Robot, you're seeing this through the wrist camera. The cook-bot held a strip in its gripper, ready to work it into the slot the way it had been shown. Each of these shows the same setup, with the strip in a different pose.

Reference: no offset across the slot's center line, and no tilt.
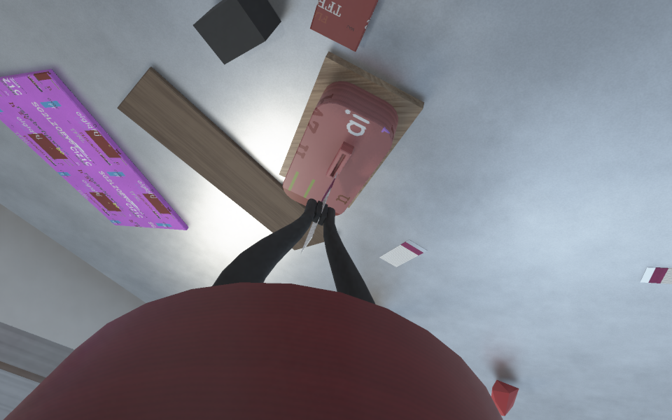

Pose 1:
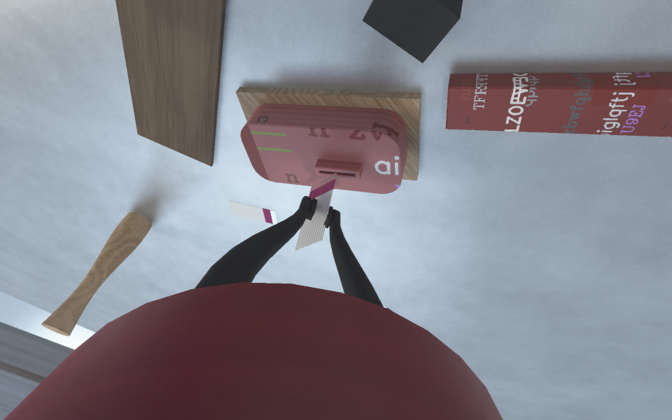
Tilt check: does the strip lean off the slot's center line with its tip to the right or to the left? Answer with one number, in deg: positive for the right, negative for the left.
-7

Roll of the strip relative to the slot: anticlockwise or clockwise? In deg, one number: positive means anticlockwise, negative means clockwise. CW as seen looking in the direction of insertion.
35

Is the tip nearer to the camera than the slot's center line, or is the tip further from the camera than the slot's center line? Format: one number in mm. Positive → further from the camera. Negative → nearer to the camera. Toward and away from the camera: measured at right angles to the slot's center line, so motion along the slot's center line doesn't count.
2.1

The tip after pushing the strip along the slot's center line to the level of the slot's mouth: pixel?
(326, 172)
